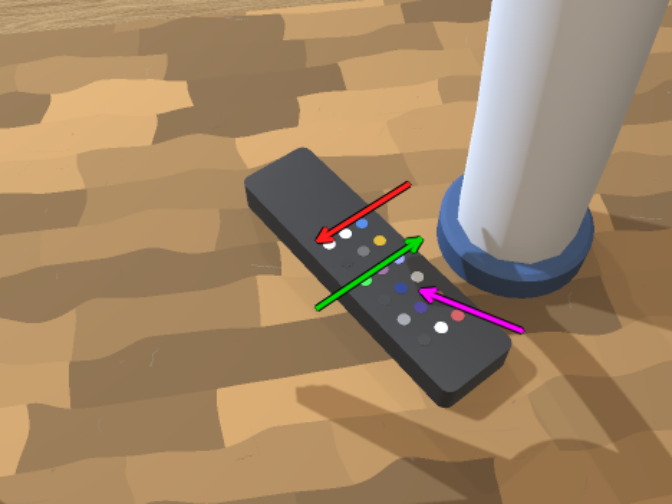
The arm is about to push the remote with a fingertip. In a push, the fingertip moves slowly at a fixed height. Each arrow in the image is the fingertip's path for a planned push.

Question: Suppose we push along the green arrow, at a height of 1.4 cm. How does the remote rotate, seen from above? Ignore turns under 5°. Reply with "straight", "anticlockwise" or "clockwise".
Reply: anticlockwise

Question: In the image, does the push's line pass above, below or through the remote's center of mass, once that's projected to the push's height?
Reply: Below it

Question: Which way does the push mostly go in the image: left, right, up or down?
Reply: right

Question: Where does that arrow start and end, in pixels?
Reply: From (317, 307) to (419, 239)
